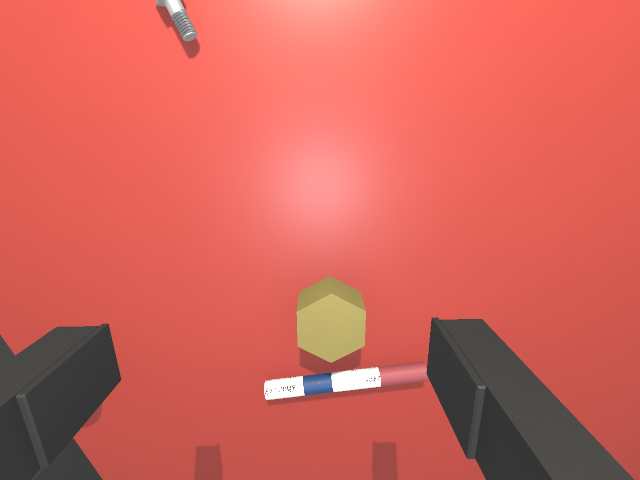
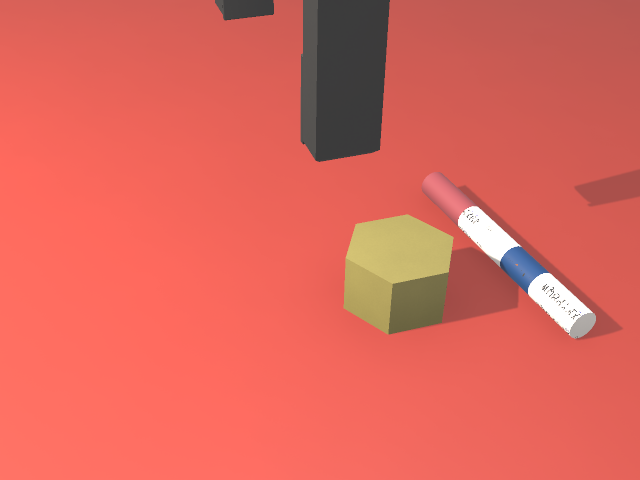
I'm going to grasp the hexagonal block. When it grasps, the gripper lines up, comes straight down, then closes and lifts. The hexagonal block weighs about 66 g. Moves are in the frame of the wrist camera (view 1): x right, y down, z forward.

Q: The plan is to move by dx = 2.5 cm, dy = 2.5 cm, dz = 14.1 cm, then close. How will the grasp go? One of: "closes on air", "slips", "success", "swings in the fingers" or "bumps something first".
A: success

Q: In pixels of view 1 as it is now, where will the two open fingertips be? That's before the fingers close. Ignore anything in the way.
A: (264, 320) and (399, 317)

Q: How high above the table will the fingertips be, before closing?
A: 2.3 cm

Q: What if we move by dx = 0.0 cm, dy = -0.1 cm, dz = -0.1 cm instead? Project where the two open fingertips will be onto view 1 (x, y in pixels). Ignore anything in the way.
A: (113, 350) and (429, 344)

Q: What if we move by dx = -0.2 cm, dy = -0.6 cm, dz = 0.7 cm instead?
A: (122, 327) and (416, 322)
